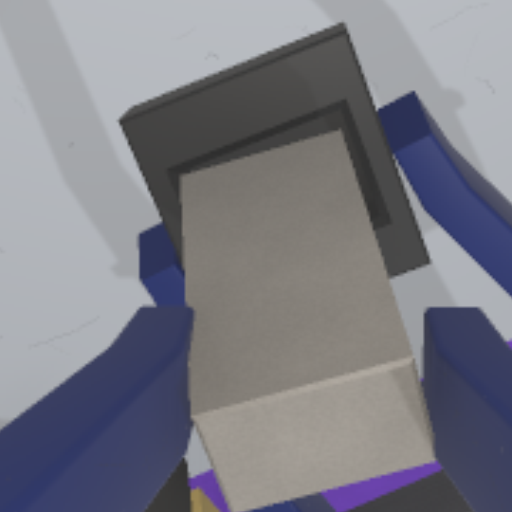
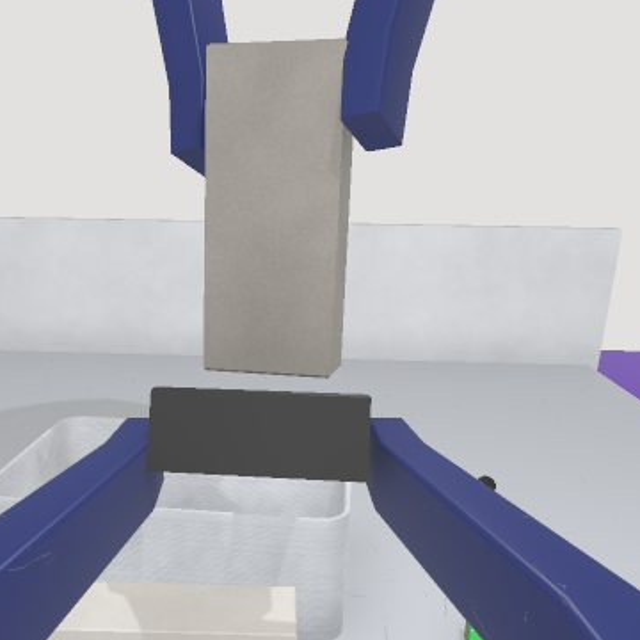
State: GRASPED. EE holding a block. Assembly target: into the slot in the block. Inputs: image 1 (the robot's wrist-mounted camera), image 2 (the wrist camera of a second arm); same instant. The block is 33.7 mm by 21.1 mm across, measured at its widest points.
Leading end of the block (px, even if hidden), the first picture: [273, 195]
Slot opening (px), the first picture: [279, 196]
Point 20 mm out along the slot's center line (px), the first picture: [276, 219]
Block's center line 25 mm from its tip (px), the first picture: [285, 257]
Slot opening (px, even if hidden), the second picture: [271, 400]
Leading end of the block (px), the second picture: [274, 369]
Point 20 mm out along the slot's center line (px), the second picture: [275, 327]
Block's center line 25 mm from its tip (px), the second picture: [277, 275]
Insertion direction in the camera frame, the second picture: [-0.05, 1.00, -0.06]
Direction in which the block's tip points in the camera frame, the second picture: [-0.03, 0.97, 0.23]
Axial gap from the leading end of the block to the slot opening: 9.0 mm
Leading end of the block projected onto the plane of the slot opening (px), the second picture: [272, 401]
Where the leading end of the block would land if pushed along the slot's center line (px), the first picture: [274, 186]
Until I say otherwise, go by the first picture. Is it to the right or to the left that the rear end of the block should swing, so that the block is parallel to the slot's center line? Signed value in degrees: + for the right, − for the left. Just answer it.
-7
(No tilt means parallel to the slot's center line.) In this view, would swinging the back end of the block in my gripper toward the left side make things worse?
No
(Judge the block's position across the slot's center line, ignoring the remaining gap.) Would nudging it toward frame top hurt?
Yes
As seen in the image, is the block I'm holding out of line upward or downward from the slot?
upward
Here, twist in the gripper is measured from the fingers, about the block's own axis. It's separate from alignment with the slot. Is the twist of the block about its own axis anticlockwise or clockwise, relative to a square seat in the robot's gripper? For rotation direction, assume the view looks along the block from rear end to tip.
Anticlockwise
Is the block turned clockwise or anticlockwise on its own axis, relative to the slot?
Clockwise
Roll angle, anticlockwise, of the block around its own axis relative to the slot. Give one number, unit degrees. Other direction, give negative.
-6
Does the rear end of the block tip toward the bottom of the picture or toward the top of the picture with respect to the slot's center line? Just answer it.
Down
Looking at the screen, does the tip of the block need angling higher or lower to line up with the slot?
Lower
